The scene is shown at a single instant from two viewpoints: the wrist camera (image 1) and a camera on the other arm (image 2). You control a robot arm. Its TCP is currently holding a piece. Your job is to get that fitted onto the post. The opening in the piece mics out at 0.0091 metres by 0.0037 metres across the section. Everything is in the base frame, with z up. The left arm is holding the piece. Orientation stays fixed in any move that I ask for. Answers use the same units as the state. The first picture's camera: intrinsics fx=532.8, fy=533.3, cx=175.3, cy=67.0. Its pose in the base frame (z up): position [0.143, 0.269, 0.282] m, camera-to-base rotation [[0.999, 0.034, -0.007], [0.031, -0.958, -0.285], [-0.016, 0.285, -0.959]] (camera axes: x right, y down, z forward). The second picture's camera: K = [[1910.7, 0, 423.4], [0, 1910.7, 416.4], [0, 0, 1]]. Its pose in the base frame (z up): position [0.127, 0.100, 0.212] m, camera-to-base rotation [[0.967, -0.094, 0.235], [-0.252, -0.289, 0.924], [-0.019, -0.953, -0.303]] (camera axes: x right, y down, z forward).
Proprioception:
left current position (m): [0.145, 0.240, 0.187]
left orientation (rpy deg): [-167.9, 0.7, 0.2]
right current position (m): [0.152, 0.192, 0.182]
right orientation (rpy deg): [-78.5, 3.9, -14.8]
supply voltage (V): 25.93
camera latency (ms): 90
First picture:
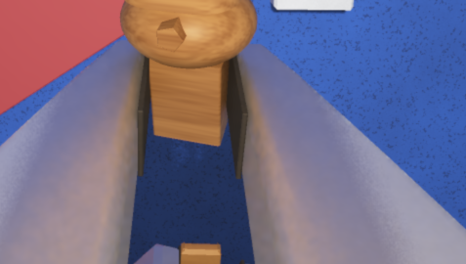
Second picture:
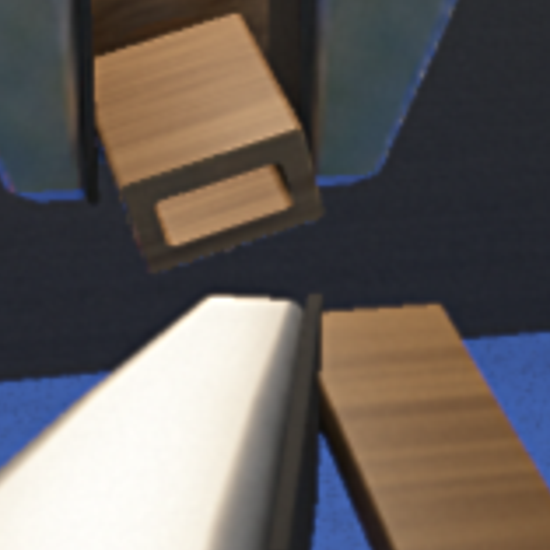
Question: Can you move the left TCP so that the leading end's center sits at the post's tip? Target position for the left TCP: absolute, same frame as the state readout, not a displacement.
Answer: [0.148, 0.212, 0.185]

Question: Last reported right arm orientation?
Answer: [-78.5, 3.9, -14.8]

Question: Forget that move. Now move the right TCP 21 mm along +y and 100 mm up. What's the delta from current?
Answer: [0.000, 0.021, 0.100]
